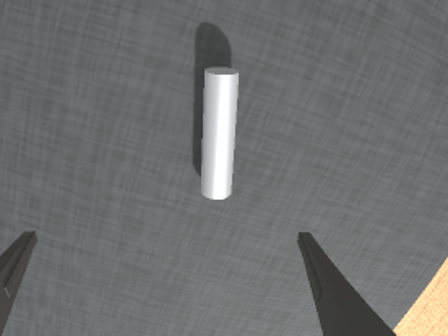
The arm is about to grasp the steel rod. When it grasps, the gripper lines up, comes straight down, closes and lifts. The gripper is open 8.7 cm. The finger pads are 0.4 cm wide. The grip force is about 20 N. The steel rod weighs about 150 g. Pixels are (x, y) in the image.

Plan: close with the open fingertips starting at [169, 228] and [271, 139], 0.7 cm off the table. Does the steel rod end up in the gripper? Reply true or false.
false
